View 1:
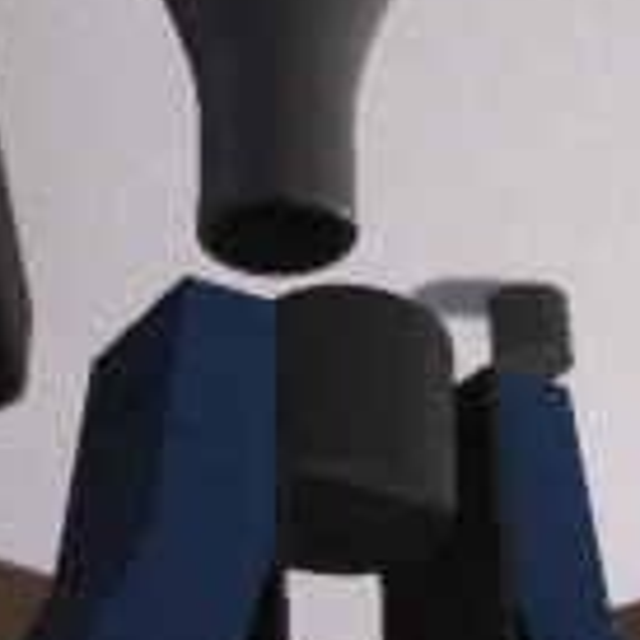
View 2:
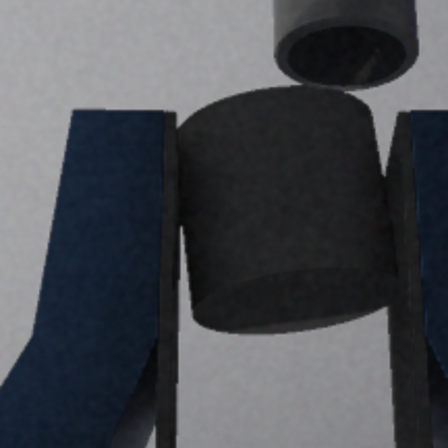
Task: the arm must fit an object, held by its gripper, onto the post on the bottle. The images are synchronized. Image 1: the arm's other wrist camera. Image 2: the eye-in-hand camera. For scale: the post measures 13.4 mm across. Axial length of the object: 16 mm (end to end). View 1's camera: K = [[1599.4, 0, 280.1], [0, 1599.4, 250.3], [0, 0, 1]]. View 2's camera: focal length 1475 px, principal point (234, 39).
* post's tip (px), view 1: (277, 238)
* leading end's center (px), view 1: (345, 347)
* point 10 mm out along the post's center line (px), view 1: (277, 345)
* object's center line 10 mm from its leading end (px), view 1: (340, 451)
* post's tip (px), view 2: (346, 57)
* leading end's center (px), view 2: (272, 128)
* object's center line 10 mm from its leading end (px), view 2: (287, 234)
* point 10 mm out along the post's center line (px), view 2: (351, 153)
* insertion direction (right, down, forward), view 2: [0.00, -0.85, 0.52]
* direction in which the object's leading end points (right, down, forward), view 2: [-0.12, -0.88, 0.45]
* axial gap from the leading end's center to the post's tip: 7.9 mm
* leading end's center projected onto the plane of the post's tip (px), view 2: (271, 52)
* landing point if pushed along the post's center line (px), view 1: (343, 265)
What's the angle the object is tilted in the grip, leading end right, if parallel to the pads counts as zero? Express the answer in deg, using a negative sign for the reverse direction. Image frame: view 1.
6.9
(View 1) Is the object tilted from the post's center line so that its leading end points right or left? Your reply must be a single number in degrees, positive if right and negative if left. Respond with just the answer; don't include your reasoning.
3.6
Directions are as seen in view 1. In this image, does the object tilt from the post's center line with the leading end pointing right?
yes
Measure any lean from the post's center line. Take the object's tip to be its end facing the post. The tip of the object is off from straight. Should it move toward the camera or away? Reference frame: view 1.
toward
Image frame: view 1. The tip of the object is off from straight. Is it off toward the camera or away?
away
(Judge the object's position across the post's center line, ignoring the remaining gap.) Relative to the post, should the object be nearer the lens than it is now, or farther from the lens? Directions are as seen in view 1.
Nearer
